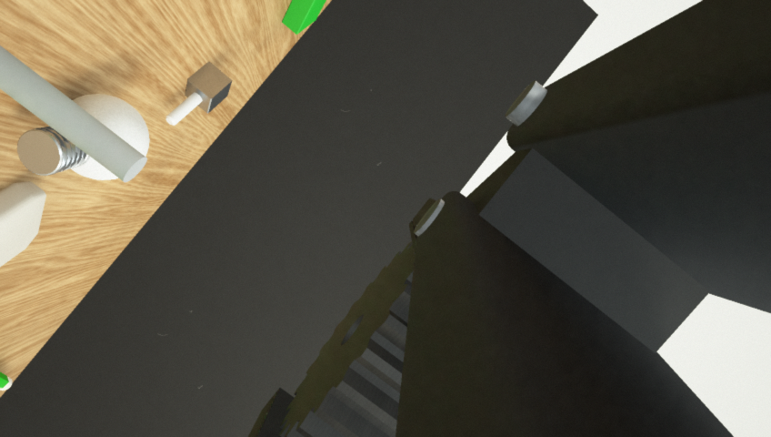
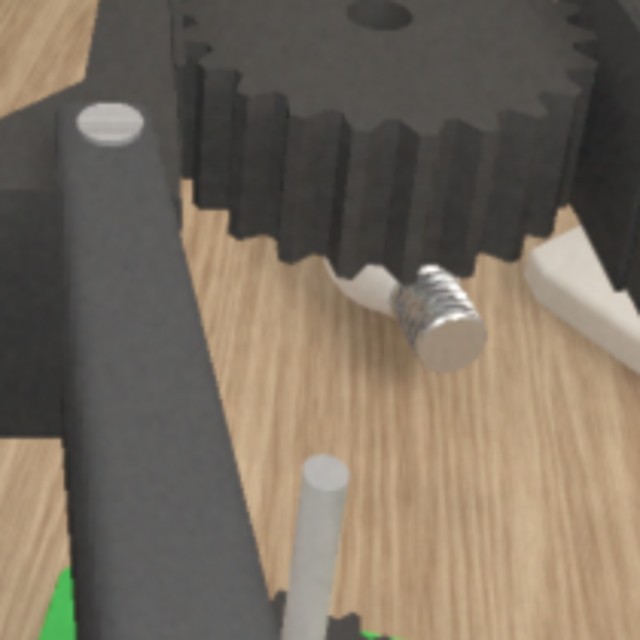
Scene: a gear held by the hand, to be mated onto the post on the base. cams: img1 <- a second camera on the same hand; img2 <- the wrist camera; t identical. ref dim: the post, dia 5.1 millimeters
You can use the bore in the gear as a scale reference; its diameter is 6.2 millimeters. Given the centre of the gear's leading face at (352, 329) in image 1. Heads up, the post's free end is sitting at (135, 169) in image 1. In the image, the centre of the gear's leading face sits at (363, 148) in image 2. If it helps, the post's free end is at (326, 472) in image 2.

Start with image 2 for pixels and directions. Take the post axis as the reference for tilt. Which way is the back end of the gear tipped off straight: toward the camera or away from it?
The back end is tipped toward the camera.
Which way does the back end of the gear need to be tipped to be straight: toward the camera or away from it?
The back end needs to be tipped away from the camera.
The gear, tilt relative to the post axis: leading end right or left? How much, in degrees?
Right, 0.9°
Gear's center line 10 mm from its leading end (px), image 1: (399, 364)
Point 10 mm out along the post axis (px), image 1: (187, 209)
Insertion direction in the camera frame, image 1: [-0.77, -0.62, -0.14]
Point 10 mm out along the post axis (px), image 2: (335, 403)
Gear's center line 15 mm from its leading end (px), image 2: (379, 15)
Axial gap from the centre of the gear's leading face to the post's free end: 42.9 mm
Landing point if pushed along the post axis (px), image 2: (319, 473)
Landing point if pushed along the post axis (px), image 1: (137, 166)
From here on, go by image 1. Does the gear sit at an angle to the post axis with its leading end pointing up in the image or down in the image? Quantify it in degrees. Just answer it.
Down, 0.7°
